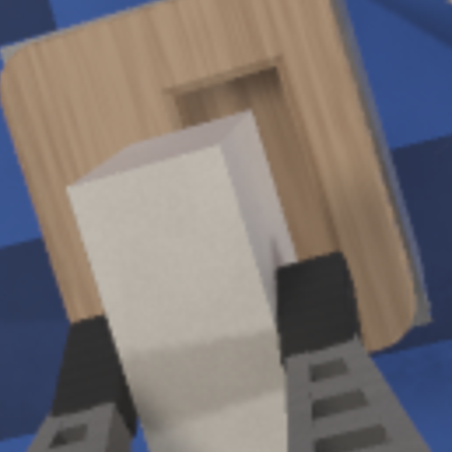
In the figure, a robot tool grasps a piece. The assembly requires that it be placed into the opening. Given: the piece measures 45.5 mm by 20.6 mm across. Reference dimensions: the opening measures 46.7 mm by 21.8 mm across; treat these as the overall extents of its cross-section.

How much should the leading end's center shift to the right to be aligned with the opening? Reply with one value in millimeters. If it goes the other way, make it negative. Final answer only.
0
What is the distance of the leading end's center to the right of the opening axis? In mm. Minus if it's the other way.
0
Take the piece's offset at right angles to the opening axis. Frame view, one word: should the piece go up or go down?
up
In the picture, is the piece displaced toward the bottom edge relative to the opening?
Yes
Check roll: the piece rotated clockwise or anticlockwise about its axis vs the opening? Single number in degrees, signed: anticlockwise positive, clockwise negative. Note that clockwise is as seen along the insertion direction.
0
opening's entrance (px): [257, 194]
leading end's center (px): [231, 262]
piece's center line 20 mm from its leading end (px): [213, 300]
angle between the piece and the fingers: 23°
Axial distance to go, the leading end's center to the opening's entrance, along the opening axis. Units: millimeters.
Unclear when looking along the axis: probably 33 to 55 mm. A look from the side would help.
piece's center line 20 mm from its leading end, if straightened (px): [213, 299]
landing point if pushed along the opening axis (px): [258, 207]
